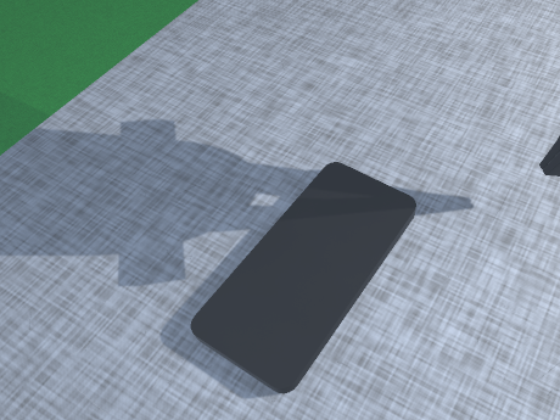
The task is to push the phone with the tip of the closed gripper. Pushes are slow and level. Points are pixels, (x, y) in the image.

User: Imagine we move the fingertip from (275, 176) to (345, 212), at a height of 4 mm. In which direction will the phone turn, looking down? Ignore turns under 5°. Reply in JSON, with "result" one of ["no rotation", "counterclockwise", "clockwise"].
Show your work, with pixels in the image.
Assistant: In the image, it goes mostly right.
The center of mass is at (312, 262).
The push's line passes above the center of mass.
Pushing right, above the center of mass, turns it clockwise.
Answer: {"result": "clockwise"}
